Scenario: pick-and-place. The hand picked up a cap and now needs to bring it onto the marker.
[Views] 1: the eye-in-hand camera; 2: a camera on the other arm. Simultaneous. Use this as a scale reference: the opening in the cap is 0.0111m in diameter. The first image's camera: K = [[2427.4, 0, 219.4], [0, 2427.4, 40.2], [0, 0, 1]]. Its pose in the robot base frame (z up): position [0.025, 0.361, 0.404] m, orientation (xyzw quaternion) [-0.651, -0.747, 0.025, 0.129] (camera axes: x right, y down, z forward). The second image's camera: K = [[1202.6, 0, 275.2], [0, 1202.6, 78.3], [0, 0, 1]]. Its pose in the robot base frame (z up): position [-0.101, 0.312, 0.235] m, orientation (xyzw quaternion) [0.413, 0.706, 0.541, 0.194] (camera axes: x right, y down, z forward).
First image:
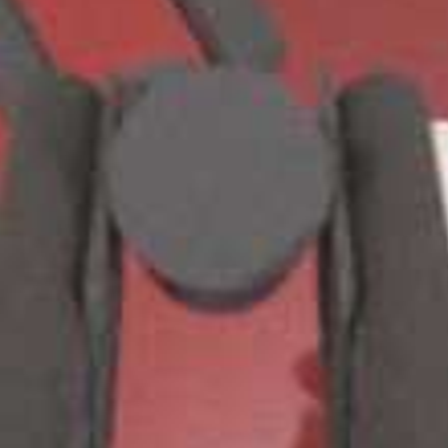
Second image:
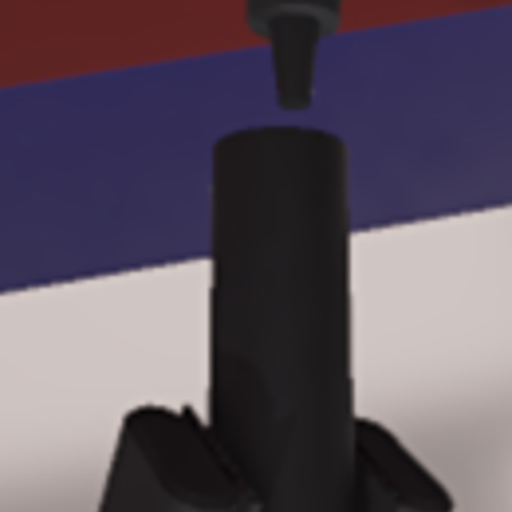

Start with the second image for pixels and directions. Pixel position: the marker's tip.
(294, 105)
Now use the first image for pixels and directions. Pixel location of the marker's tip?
(163, 97)
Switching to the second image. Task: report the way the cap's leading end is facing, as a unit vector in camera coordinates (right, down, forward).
[0.00, -0.93, 0.36]
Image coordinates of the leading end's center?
(280, 147)
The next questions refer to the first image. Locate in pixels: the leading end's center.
(219, 231)
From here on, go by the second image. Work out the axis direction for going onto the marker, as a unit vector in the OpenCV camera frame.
[0.00, -0.93, 0.36]
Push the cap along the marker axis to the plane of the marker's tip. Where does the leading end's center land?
(280, 145)
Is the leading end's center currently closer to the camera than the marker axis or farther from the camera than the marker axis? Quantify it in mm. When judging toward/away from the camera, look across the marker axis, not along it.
13 mm farther
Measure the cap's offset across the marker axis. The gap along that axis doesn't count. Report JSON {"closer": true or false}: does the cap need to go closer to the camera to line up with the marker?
{"closer": true}
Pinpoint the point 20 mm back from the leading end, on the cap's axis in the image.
(280, 336)
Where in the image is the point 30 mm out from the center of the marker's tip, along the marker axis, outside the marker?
(296, 426)
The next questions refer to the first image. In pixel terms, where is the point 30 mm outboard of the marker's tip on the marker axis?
(153, 49)
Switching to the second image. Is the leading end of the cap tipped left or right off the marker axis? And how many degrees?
0 degrees
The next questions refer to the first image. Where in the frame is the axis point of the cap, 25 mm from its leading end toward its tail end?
(219, 210)
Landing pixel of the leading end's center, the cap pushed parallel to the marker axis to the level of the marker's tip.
(219, 231)
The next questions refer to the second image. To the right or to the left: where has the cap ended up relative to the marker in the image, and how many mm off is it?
To the left, 1 mm
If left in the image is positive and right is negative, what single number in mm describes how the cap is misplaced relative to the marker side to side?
+1 mm
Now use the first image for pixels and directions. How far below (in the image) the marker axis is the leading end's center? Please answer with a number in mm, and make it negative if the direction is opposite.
12
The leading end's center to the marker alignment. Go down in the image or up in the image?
Up
